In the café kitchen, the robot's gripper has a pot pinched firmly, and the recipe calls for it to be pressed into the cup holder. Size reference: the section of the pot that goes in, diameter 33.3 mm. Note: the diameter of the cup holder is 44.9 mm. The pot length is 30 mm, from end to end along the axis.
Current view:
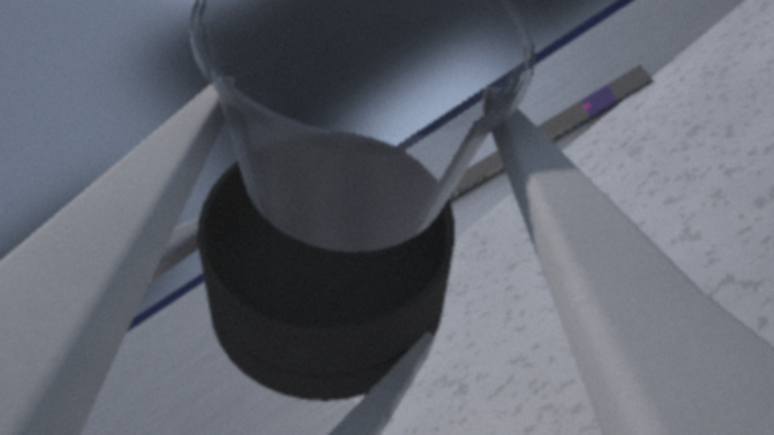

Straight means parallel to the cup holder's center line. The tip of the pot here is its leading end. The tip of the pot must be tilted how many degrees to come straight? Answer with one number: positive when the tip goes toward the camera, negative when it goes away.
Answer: -3°
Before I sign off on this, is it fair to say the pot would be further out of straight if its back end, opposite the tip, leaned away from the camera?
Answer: Yes
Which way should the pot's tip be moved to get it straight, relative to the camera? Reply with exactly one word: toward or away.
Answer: away
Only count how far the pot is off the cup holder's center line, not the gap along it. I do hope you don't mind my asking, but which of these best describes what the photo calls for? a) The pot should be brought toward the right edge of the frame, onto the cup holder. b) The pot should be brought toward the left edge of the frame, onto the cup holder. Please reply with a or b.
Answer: b
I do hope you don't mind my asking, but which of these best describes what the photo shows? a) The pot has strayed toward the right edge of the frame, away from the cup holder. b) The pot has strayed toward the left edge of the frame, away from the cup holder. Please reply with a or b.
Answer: a
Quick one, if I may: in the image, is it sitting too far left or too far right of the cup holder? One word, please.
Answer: right
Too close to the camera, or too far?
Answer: Too close.
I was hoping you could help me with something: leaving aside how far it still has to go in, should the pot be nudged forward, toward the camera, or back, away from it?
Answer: back
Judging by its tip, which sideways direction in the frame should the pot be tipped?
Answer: Right
